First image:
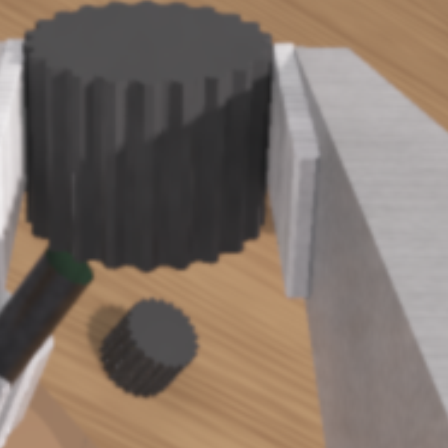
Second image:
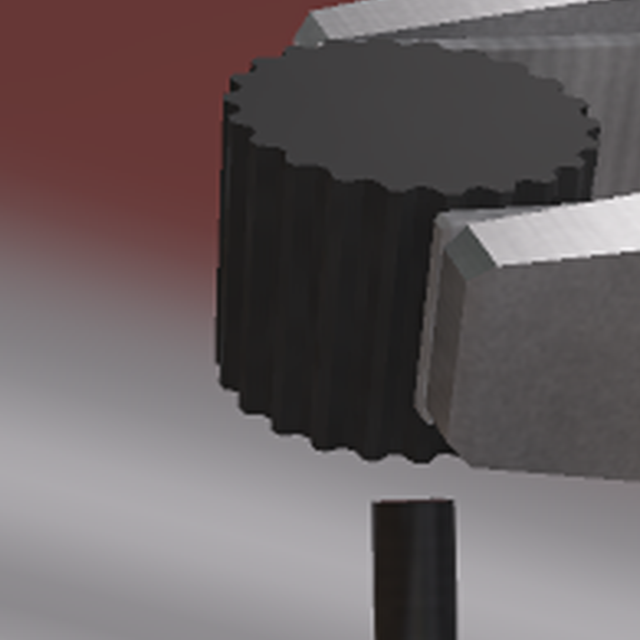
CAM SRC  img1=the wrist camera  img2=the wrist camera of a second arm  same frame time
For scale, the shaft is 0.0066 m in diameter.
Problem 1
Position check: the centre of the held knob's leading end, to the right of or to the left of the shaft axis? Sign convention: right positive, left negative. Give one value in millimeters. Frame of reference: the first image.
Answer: 3
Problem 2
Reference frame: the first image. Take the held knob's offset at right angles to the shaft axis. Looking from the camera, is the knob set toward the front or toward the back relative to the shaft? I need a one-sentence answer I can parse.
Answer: It is set toward the back.
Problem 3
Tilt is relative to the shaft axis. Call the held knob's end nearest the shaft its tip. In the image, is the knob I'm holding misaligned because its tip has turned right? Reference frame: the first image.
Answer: Yes
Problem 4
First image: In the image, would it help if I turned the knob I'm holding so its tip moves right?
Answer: No
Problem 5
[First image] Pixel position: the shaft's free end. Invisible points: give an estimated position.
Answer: (69, 263)
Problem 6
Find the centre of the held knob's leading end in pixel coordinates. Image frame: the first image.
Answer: (145, 214)
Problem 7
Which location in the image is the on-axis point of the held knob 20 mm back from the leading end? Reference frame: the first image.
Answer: (148, 48)
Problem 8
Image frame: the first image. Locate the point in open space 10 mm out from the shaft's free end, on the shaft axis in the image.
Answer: (116, 201)
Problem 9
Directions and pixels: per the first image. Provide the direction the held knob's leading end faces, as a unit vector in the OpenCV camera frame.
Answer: [-0.01, 0.92, 0.38]
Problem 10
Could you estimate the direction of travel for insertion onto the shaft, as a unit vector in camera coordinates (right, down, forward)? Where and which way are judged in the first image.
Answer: [-0.54, 0.75, 0.39]
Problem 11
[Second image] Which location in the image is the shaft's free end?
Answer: (412, 500)
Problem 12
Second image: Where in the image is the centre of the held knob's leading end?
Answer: (387, 369)
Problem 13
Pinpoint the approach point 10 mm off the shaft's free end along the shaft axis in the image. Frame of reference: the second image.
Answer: (409, 369)
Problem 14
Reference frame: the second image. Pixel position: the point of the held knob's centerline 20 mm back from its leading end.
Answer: (412, 124)
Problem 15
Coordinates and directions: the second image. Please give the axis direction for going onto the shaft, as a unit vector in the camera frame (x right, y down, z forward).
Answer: [0.03, 0.99, 0.16]
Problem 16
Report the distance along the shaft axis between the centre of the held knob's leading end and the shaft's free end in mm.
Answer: 10 mm
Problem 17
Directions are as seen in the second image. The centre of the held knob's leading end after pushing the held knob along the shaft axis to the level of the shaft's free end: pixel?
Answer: (391, 499)
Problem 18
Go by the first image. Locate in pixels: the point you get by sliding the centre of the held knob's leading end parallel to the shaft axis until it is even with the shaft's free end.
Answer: (97, 277)
